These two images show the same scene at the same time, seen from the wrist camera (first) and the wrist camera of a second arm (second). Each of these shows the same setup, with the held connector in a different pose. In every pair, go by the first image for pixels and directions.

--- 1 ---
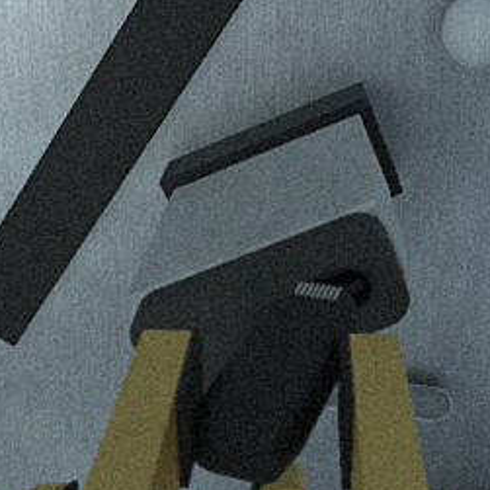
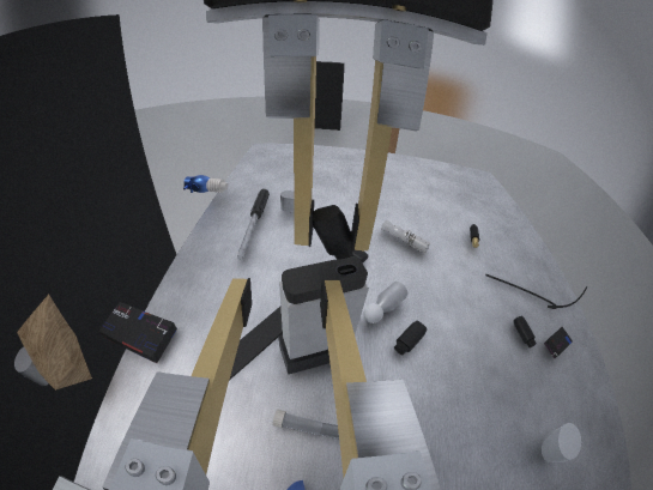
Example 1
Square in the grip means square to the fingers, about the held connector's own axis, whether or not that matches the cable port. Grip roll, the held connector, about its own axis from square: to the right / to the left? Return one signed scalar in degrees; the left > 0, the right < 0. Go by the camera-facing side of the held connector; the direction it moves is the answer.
7.0
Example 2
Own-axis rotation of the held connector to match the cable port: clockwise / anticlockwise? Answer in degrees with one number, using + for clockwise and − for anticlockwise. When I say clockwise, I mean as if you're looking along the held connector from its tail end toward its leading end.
-19.3
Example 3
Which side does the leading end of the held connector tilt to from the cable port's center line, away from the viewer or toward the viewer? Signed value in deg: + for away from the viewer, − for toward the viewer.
-13.1
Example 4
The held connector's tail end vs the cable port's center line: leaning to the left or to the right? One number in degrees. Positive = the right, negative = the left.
-21.5
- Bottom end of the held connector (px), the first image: (324, 299)
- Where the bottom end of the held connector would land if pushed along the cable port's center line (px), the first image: (323, 277)
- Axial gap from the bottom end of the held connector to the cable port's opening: 9.6 mm

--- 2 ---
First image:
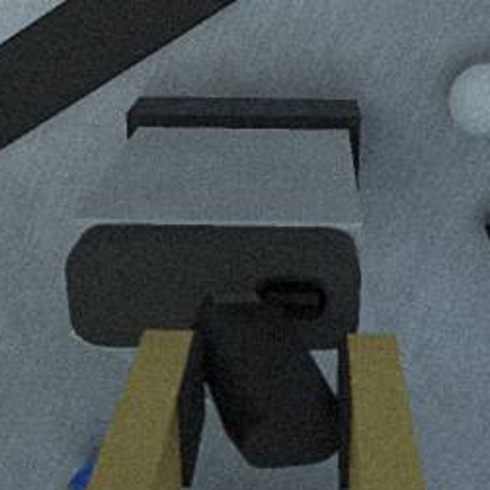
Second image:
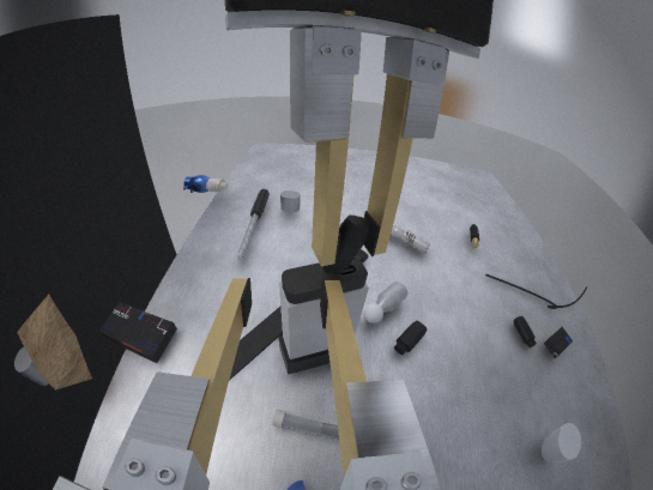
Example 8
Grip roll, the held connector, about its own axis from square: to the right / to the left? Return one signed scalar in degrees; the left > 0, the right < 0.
-7.4
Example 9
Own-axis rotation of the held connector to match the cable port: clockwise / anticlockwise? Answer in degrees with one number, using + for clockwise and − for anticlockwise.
-6.6
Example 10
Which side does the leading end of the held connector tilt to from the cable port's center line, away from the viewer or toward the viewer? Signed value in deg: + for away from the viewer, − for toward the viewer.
-3.1
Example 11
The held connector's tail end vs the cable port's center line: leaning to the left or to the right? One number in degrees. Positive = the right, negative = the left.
18.5
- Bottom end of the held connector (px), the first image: (230, 308)
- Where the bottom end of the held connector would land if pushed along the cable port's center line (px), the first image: (231, 301)
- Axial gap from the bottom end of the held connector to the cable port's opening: 3.0 mm
